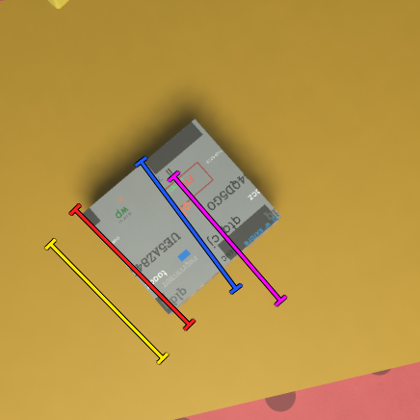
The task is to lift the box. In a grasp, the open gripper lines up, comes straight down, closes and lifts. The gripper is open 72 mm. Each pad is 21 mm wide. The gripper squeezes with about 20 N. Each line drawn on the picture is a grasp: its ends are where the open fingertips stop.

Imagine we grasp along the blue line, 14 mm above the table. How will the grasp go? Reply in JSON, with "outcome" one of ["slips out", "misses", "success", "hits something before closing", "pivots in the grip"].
{"outcome": "success"}
